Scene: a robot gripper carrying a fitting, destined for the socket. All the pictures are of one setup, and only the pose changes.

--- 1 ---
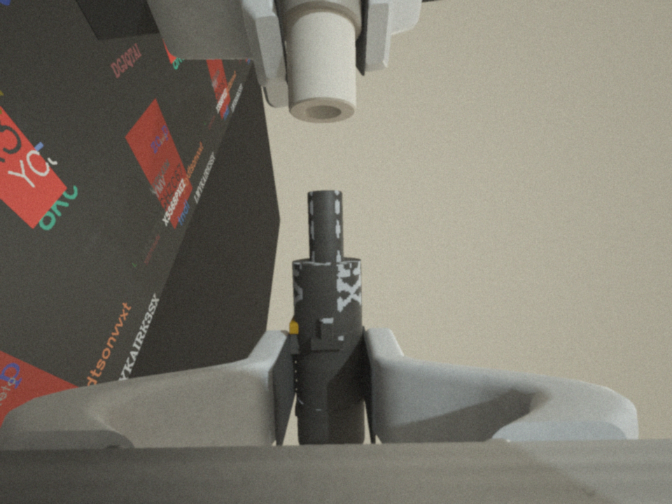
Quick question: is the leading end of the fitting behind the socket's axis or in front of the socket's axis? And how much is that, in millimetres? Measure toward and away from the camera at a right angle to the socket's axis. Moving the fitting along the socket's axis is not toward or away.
0.0 mm
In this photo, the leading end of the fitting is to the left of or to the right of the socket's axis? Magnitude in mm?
0.0 mm
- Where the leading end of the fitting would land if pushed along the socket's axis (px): (322, 112)
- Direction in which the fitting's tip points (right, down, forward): [-0.02, -1.00, -0.09]

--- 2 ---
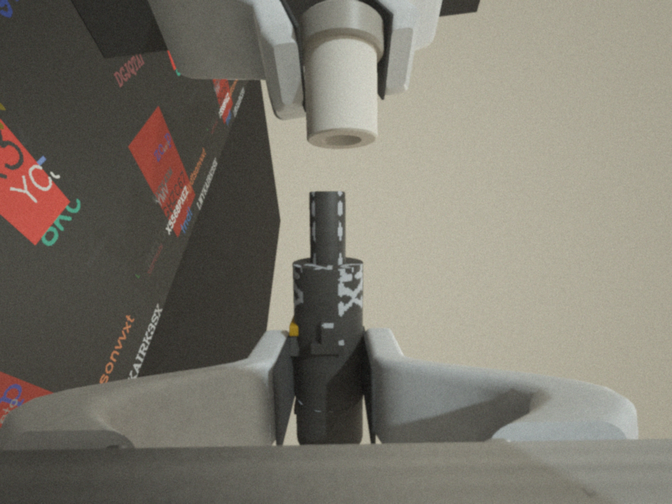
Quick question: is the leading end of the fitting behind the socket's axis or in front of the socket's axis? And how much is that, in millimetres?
Behind, 1.4 mm
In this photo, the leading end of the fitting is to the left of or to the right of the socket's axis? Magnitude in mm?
Left, 3.7 mm
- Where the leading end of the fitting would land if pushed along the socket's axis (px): (325, 142)
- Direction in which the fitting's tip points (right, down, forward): [-0.01, -0.99, -0.15]

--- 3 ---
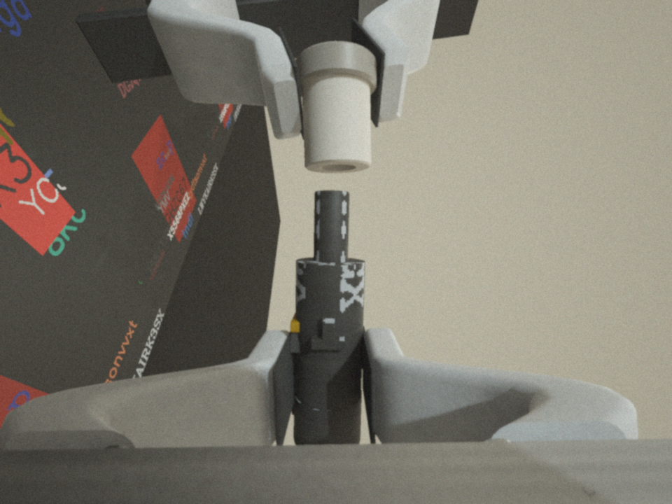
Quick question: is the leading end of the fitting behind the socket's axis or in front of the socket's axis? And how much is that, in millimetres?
0.0 mm
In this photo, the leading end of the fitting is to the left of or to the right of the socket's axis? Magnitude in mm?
Left, 1.5 mm
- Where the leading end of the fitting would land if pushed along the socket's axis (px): (331, 168)
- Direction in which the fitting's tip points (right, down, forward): [0.02, -1.00, -0.09]

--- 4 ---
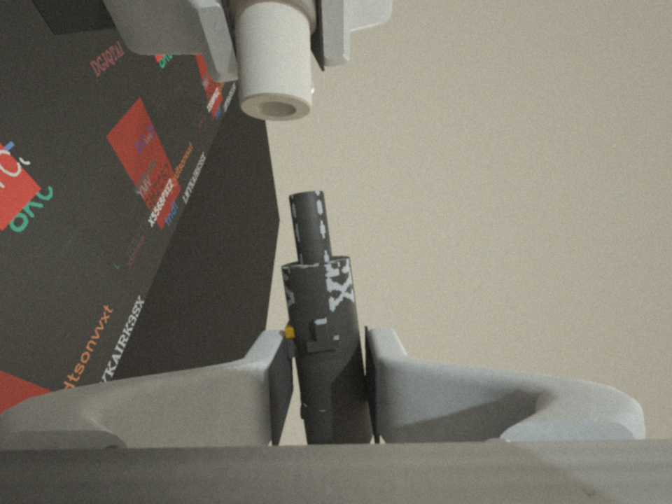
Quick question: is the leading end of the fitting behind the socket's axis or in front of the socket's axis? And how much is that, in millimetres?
Behind, 2.9 mm
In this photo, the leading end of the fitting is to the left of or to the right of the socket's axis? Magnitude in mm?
Right, 6.2 mm
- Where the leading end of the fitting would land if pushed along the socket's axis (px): (303, 114)
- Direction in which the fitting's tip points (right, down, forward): [-0.13, -0.99, -0.10]

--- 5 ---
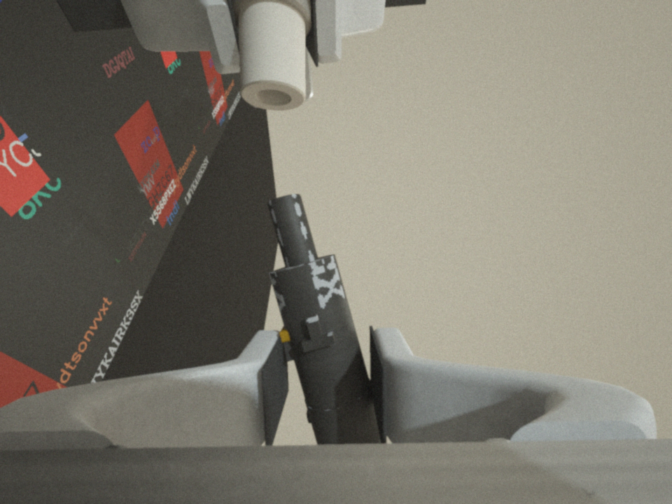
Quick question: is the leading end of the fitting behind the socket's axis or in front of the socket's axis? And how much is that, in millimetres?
In front, 2.0 mm
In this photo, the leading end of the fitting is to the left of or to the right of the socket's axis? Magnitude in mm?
Right, 2.3 mm
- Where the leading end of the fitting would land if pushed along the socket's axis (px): (282, 95)
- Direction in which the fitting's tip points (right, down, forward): [-0.27, -0.96, -0.05]

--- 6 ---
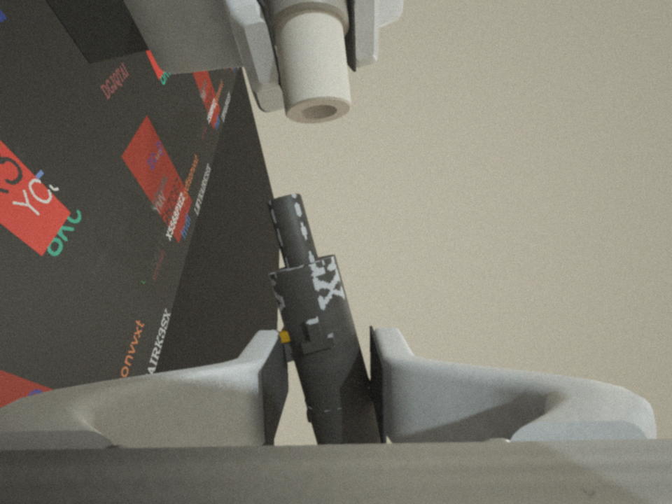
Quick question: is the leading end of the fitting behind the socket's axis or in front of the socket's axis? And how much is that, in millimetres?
Behind, 1.0 mm
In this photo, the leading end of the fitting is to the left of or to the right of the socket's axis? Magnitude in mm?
Left, 11.1 mm
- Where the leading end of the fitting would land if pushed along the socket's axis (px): (272, 118)
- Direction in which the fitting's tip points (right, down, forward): [-0.26, -0.96, -0.07]

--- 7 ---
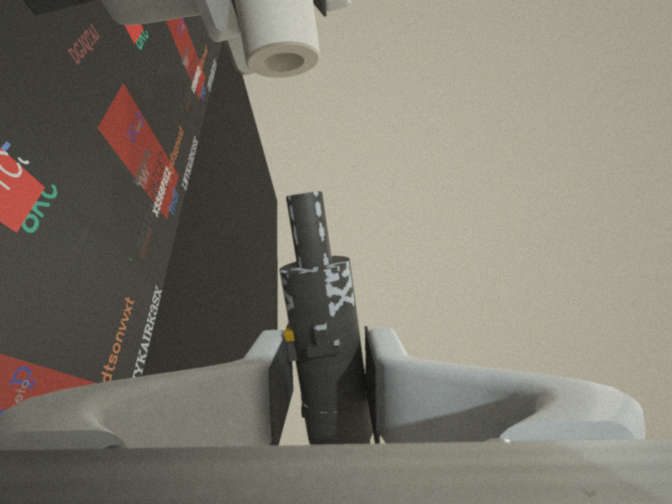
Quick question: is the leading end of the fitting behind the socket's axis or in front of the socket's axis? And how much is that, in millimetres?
Behind, 0.1 mm
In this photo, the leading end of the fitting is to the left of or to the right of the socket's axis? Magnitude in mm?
0.0 mm
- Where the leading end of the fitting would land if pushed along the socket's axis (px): (283, 63)
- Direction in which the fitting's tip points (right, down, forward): [-0.14, -0.98, -0.17]

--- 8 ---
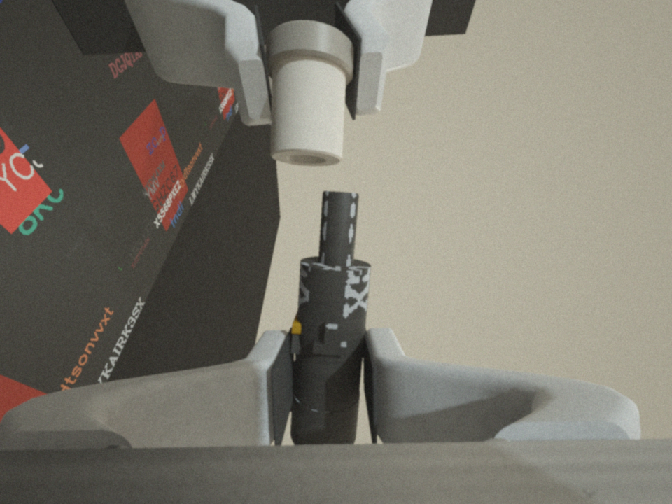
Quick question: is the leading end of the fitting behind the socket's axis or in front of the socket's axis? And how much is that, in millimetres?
Behind, 1.6 mm
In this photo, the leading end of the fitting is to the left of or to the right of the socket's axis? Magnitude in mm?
Right, 8.2 mm
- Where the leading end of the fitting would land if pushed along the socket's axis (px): (342, 162)
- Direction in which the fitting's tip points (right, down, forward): [0.07, -0.98, -0.16]
